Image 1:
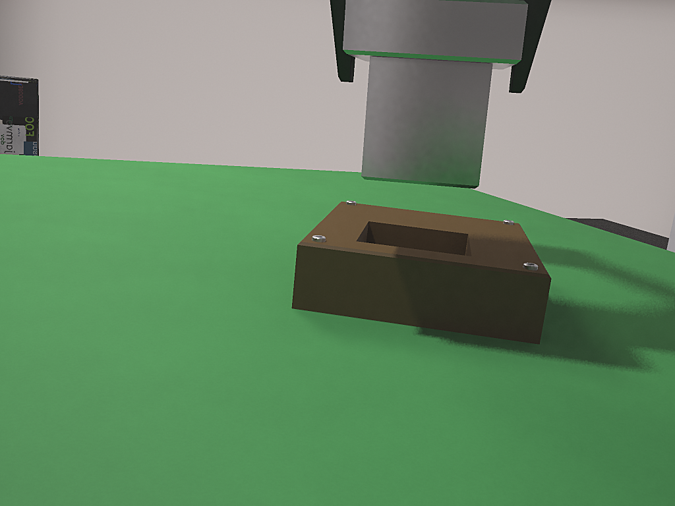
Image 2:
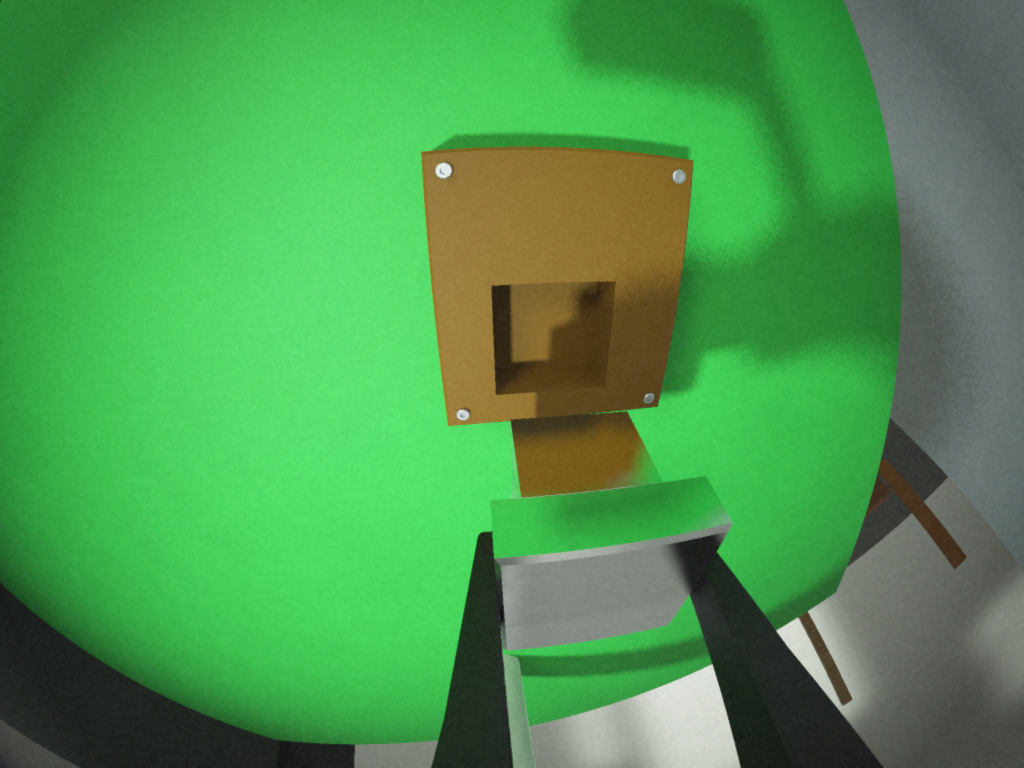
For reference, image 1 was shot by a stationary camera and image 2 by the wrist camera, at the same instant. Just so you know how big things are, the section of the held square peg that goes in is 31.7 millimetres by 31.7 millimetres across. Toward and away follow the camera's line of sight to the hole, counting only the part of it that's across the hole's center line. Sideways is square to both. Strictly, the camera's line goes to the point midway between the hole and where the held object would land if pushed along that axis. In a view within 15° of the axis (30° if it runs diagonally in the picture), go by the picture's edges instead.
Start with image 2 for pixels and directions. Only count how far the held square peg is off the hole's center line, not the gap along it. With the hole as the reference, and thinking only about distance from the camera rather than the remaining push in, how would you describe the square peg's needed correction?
Closer to the camera
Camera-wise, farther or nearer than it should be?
Farther
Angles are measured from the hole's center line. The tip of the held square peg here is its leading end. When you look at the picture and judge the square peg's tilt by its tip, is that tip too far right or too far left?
The tip is too far right.
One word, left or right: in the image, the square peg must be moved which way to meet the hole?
right
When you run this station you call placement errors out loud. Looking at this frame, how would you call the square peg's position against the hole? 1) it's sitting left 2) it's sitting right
1
